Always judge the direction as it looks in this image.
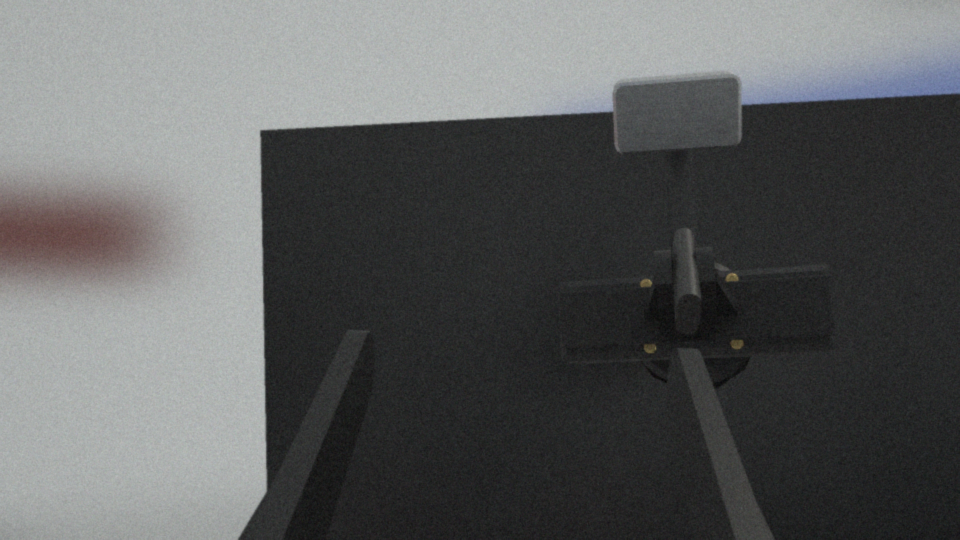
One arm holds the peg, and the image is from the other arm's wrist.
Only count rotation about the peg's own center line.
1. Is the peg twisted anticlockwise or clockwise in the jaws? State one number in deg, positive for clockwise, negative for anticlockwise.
10
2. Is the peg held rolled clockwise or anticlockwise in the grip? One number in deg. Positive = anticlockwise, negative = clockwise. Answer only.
-10
